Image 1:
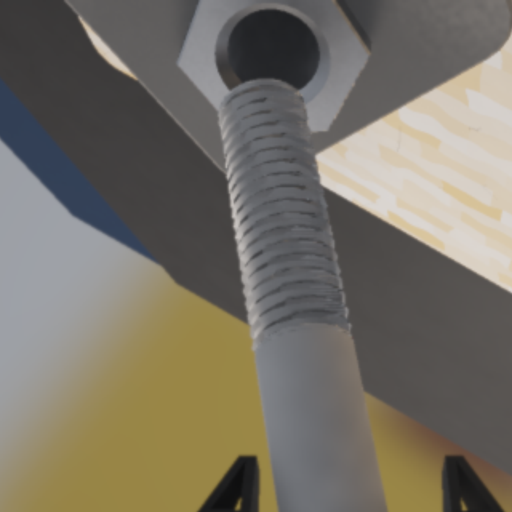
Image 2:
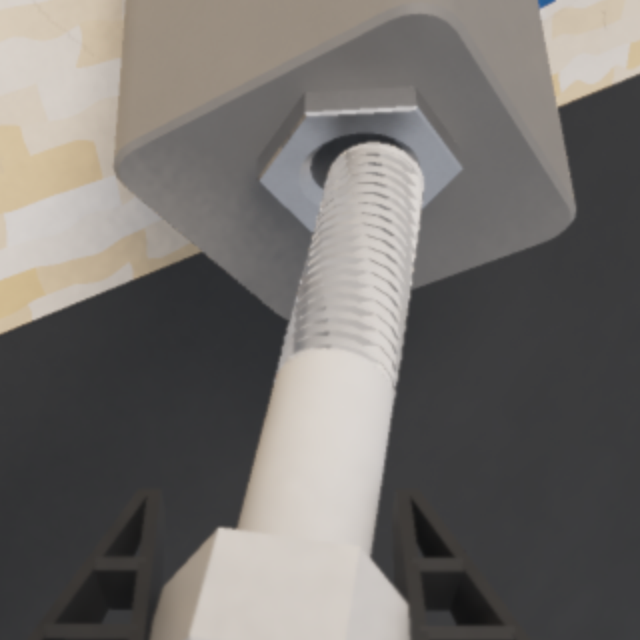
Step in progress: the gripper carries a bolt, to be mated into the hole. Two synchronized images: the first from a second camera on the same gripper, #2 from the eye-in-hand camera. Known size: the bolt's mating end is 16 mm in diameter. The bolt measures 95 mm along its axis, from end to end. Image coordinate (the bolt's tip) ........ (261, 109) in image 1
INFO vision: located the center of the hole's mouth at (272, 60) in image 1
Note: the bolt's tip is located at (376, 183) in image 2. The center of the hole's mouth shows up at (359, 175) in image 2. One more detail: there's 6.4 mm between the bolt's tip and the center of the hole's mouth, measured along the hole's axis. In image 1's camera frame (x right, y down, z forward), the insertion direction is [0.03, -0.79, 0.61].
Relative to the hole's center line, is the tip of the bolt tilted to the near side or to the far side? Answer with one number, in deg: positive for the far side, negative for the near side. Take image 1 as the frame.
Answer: -13
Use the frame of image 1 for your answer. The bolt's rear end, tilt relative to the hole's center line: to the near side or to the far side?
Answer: Far side
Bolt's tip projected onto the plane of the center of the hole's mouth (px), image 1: (264, 89)
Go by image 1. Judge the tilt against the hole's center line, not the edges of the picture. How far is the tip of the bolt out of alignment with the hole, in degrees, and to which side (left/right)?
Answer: 14 degrees, left
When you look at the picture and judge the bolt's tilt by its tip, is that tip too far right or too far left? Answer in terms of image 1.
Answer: The tip is too far left.
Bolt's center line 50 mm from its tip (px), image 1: (306, 362)
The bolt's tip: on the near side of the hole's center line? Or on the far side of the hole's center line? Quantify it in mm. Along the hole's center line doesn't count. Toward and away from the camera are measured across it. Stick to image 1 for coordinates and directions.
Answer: Far side, 6 mm
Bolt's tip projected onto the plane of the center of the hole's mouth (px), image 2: (373, 152)
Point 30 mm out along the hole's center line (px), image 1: (258, 165)
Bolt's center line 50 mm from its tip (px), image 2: (331, 405)
